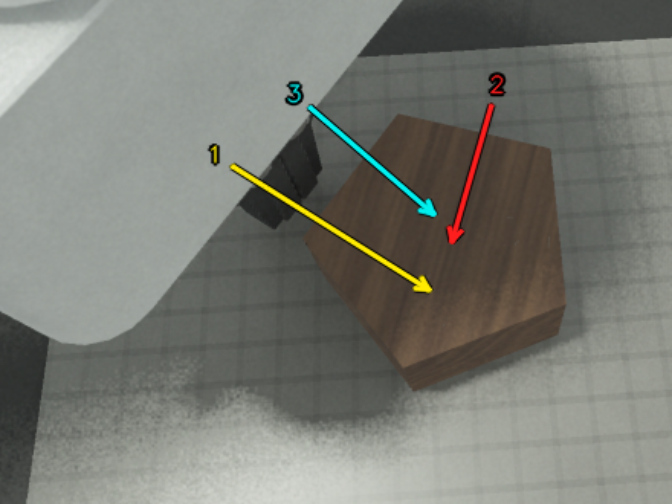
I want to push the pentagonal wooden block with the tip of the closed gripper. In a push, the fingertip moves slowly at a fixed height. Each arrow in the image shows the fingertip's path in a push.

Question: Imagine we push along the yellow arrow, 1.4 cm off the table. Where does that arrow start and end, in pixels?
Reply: From [232, 166] to [428, 289]

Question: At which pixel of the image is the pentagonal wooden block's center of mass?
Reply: [446, 250]

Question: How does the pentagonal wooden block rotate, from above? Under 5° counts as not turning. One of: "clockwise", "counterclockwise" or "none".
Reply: counterclockwise
